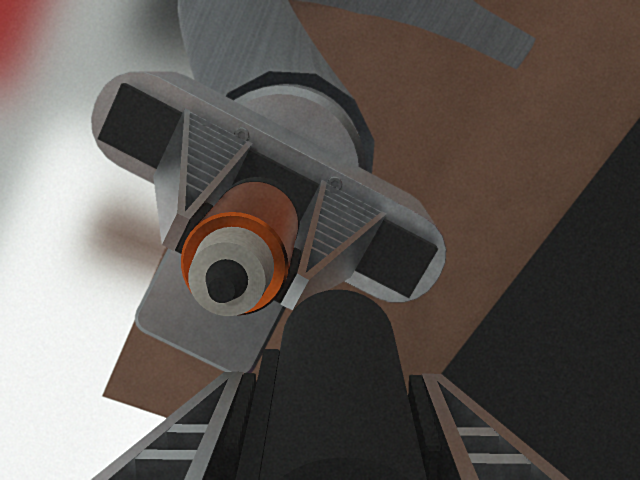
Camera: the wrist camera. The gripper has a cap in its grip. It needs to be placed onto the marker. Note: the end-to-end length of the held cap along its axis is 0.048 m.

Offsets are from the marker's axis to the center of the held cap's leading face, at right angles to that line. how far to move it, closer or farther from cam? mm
closer, 4.3 mm
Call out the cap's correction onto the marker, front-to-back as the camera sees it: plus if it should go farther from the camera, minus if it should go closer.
-4.3 mm
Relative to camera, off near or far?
Far
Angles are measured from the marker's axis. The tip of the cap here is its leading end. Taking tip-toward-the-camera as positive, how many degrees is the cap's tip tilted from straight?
1.8 degrees
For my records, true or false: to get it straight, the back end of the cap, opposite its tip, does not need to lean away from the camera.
True
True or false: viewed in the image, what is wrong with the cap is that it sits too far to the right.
True
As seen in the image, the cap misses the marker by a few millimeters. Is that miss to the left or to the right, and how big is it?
To the right, 21.7 mm
